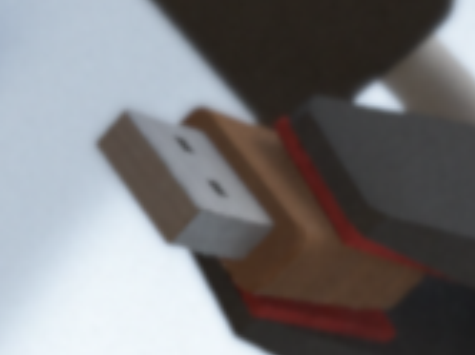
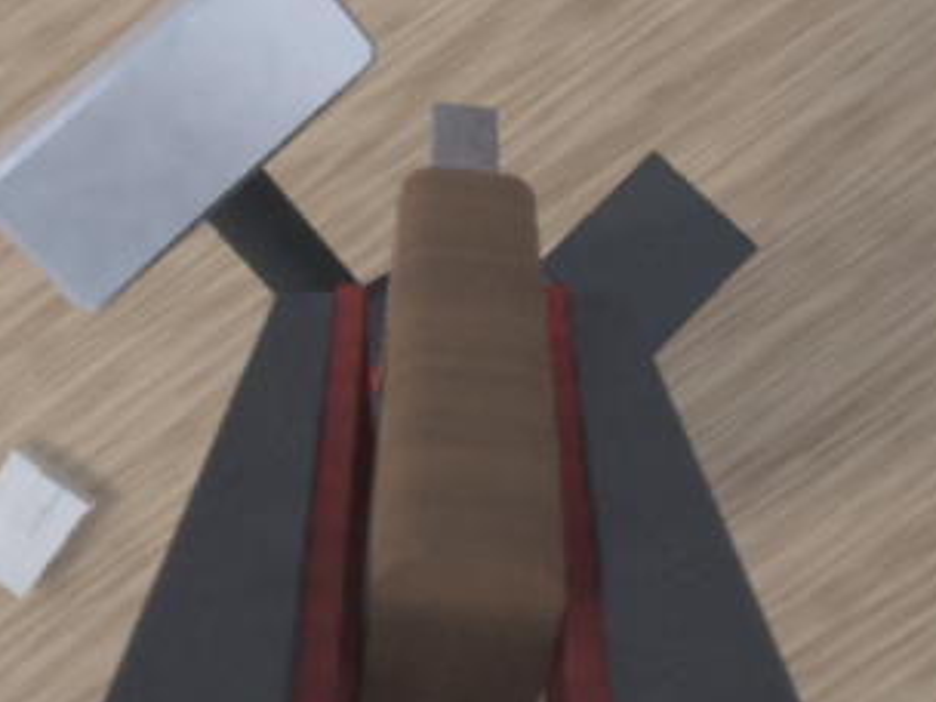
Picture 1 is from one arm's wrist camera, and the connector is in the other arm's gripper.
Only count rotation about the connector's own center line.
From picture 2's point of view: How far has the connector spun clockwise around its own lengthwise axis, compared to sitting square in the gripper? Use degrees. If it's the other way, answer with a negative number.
+7

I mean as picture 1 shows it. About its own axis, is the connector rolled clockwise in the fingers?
no

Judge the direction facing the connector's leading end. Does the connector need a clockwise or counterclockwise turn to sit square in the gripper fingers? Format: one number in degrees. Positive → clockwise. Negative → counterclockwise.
+7

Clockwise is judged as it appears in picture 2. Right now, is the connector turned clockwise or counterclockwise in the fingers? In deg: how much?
7° clockwise
